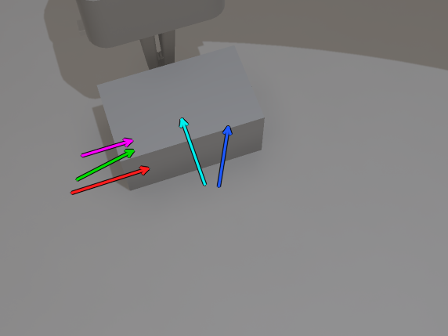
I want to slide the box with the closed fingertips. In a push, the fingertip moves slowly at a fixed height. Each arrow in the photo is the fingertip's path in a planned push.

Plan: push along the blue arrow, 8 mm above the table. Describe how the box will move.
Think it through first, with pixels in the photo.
The push goes from [218, 186] to [228, 127].
In the photo, it goes mostly up.
The center of mass is at [181, 118]. Projected to the push's height, it's at [183, 130].
The push's line passes right of the center of mass.
Pushing up, right of the center of mass, turns it counterclockwise.
Answer: It slides, and turns counterclockwise by about 25° (seen from above).
